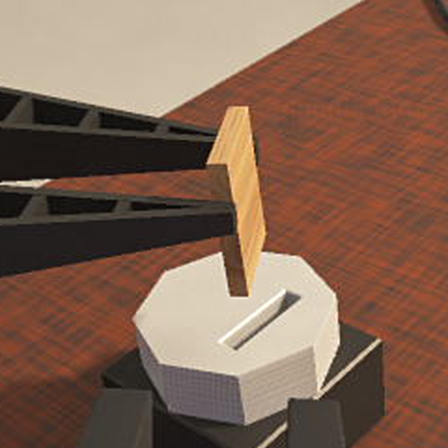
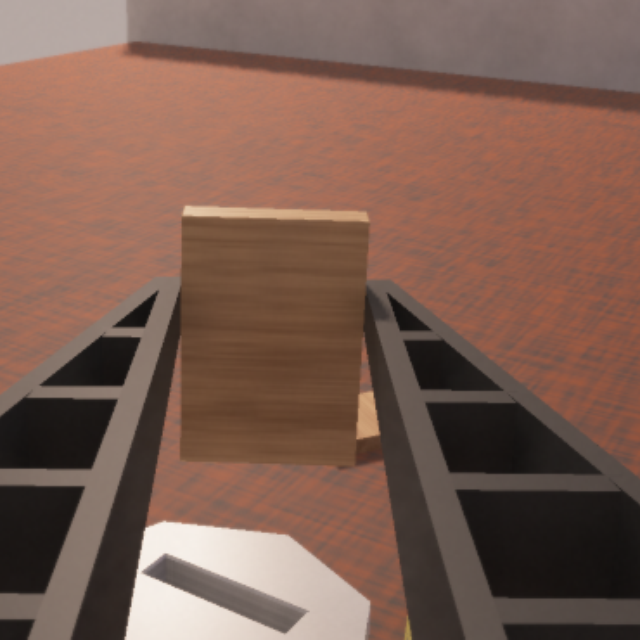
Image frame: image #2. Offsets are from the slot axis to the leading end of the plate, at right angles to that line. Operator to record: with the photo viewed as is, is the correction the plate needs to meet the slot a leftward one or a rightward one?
Leftward
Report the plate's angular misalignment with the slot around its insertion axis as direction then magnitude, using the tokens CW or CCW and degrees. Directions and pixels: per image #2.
CCW 32
